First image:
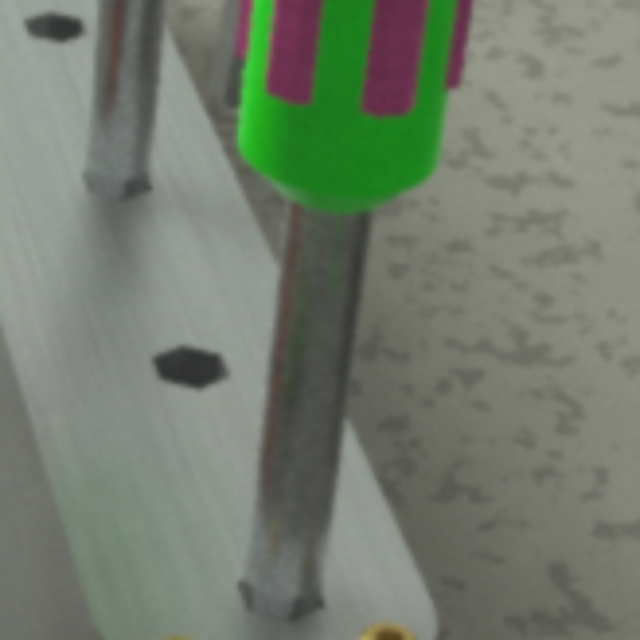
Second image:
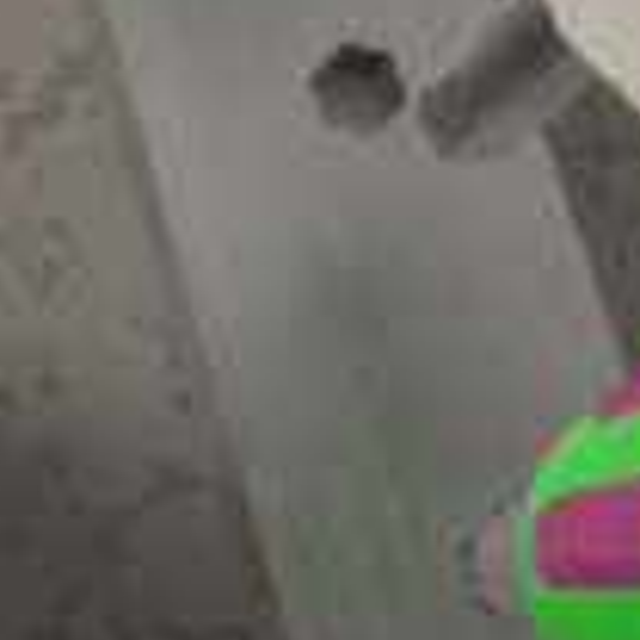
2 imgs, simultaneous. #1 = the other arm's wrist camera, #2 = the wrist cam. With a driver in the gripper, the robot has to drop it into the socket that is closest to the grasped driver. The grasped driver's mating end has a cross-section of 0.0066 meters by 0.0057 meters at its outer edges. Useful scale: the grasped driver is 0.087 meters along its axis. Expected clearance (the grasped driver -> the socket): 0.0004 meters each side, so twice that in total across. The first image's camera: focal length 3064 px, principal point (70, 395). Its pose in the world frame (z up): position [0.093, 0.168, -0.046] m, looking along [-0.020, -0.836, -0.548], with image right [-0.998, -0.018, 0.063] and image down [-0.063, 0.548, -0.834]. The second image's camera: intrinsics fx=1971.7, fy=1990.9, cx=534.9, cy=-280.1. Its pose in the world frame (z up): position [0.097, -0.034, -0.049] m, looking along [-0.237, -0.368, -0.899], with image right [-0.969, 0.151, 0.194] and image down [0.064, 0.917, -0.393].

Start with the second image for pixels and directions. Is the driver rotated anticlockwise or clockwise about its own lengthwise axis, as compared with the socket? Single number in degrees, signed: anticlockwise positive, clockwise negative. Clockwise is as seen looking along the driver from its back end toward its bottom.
10
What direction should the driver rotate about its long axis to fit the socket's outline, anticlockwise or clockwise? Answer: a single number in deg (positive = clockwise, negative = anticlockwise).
10
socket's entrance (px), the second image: (358, 89)
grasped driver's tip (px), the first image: (246, 98)
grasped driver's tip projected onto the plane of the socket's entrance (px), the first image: (211, 423)
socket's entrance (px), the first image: (190, 367)
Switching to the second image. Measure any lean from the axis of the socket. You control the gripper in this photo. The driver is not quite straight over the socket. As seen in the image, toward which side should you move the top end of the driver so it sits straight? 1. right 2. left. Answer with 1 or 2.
2
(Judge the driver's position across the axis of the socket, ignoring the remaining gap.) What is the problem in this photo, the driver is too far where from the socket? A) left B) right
B
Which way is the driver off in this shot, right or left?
It's off to the right.
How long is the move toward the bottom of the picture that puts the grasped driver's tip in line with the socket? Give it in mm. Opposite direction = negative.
-8.6
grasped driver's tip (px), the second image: (467, 112)
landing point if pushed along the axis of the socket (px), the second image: (395, 208)
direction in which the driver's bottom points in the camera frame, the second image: [-0.27, 0.38, 0.88]
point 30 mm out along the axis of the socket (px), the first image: (220, 73)
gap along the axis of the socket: 32.3 mm
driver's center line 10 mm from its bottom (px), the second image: (511, 73)
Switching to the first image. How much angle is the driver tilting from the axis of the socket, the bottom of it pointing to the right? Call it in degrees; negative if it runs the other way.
-5
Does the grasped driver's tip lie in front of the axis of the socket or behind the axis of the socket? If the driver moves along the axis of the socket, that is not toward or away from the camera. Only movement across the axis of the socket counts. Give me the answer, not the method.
in front
